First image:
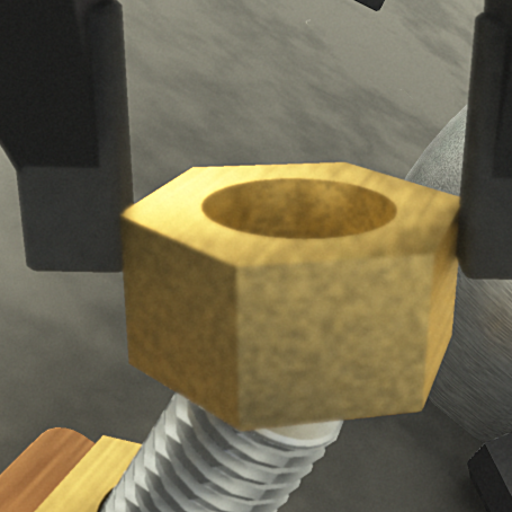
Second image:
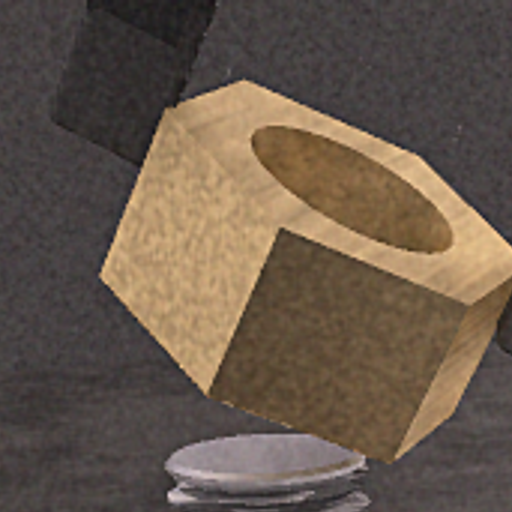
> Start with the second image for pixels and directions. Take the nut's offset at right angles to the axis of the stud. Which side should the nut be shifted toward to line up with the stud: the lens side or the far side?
the lens side
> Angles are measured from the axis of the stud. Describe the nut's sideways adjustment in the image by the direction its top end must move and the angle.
Left, 27°
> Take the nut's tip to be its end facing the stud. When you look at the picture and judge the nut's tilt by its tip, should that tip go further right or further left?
The tip should go further right.
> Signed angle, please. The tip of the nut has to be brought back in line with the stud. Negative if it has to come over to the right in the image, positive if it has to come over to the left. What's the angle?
-27°
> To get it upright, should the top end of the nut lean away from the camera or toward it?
away
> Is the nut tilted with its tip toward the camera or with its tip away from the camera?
It's tilted 16° with its tip away from the camera.
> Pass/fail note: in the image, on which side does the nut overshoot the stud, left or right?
Right
